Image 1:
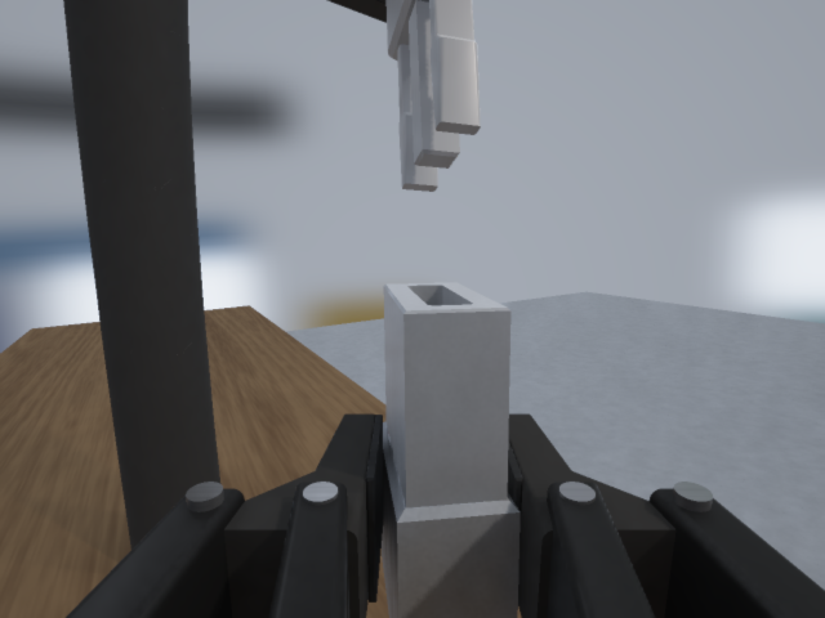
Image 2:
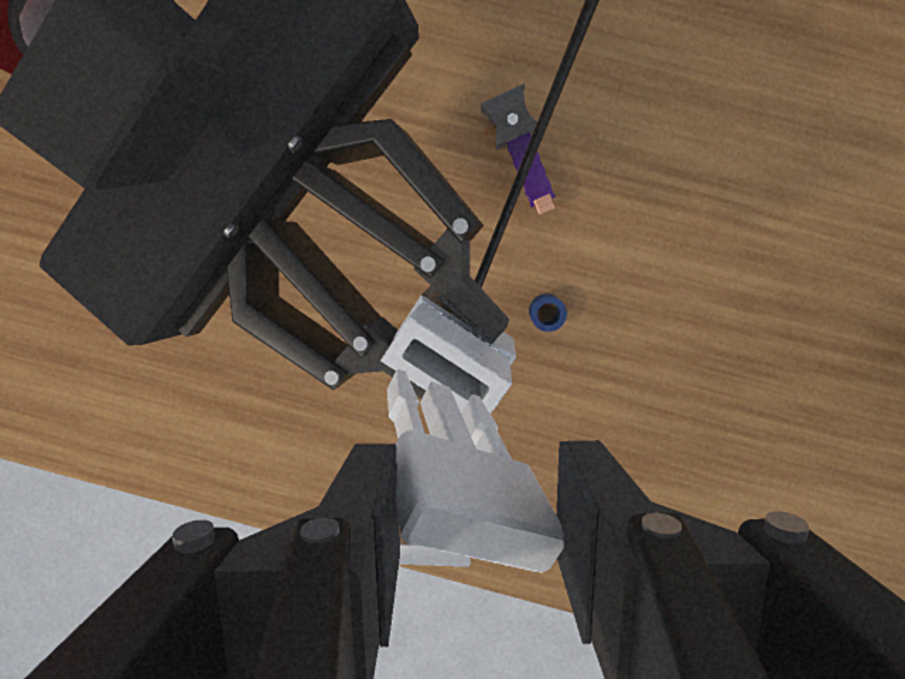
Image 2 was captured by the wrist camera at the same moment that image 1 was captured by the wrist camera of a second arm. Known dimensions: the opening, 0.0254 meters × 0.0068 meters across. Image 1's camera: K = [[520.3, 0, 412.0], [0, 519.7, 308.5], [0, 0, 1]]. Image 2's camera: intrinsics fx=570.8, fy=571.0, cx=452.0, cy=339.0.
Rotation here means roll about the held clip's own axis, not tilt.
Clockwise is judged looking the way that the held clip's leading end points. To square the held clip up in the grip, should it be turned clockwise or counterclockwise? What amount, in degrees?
counterclockwise, 26.9 deg
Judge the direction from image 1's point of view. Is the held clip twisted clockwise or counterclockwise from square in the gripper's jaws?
counterclockwise
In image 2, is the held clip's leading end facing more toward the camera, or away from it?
away
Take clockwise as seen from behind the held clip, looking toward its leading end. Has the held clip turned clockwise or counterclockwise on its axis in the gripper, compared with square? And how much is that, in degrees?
clockwise, 26.9 deg
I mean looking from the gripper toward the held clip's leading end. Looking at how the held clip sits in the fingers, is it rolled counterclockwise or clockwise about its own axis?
clockwise
